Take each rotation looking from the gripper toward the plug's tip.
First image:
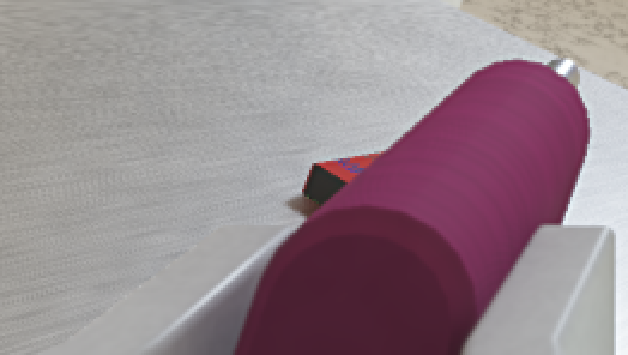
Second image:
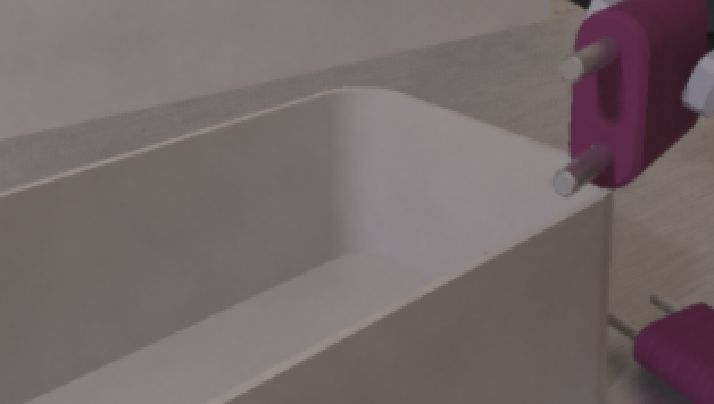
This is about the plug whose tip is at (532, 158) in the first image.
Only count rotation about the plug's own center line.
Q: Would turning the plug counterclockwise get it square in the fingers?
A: Yes
